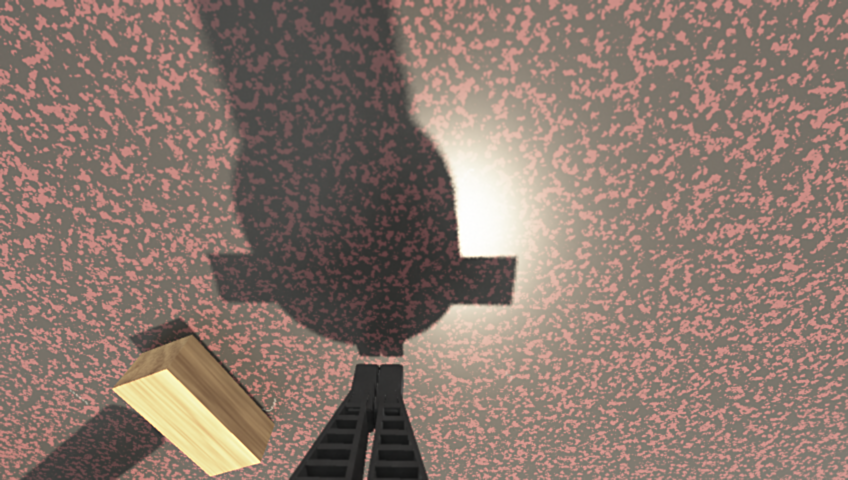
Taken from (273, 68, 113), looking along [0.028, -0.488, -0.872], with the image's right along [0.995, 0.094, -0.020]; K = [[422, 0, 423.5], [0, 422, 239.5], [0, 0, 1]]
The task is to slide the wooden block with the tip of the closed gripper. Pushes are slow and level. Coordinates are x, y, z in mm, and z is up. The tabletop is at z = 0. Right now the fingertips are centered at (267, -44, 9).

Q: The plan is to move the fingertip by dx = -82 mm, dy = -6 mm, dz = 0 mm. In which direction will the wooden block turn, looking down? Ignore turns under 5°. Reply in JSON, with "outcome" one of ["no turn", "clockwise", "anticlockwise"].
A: {"outcome": "anticlockwise"}

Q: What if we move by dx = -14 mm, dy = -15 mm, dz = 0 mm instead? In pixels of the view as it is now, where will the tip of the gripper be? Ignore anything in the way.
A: (340, 400)

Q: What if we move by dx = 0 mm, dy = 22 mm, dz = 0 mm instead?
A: (384, 325)

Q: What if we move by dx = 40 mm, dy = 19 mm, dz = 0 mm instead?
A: (506, 343)

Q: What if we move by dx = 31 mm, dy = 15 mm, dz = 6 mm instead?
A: (478, 363)

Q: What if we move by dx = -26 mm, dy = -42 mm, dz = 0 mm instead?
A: (309, 445)

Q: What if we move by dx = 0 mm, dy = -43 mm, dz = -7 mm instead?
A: (377, 436)
